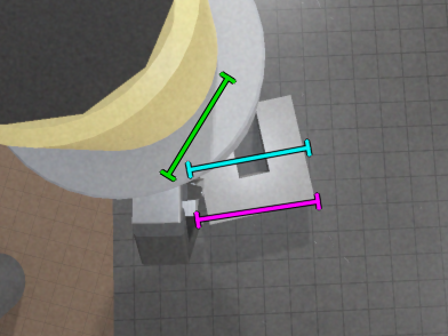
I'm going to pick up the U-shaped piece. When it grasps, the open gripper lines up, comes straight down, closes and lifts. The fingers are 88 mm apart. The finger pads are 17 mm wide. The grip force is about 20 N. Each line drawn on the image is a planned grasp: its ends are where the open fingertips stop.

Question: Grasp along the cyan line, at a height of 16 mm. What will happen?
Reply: It's held firmly, and lifts cleanly.
